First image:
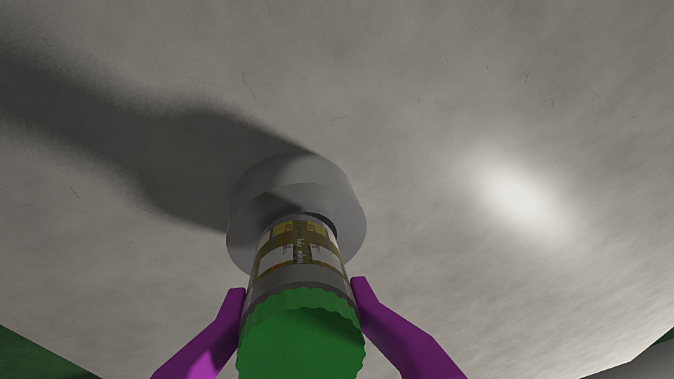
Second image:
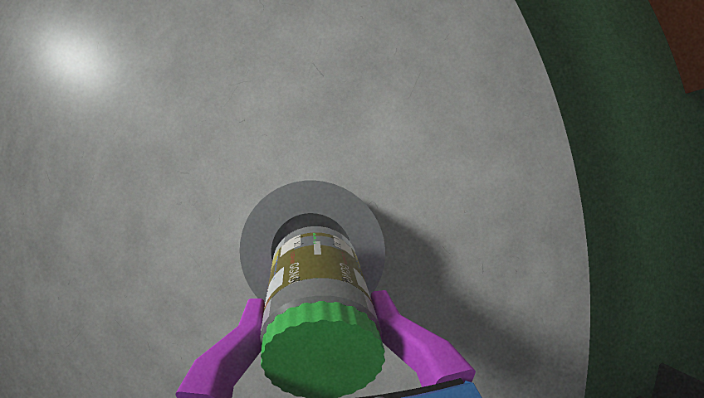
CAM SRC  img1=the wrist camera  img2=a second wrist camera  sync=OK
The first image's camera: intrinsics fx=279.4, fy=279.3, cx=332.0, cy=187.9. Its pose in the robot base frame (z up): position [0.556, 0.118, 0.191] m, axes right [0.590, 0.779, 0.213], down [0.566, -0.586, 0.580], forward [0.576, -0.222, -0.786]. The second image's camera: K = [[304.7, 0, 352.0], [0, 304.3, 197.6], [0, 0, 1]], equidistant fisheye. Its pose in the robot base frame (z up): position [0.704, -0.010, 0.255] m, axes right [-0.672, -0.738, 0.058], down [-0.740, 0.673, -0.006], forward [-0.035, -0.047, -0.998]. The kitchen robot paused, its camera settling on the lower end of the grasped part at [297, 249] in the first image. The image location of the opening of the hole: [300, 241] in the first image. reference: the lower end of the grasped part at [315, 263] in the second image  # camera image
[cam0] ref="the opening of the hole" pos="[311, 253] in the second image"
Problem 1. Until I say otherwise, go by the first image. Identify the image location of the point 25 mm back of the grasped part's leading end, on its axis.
[298, 269]
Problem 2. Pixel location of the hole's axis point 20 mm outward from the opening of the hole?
[303, 261]
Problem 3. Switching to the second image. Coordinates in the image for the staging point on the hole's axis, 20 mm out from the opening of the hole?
[308, 259]
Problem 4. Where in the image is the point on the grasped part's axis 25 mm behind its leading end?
[316, 284]
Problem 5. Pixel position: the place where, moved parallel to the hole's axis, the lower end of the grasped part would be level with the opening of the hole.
[316, 259]
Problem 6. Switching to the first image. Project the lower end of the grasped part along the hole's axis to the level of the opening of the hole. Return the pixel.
[295, 237]
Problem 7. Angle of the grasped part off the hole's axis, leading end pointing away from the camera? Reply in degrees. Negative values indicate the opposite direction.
18.5
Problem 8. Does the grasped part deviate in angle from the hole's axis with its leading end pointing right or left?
right
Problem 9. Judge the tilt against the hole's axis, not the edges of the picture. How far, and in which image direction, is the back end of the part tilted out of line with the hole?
2.8° to the left
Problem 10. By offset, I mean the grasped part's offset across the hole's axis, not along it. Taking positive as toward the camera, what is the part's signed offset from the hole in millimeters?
+5 mm
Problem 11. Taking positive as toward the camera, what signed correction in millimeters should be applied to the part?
-5 mm
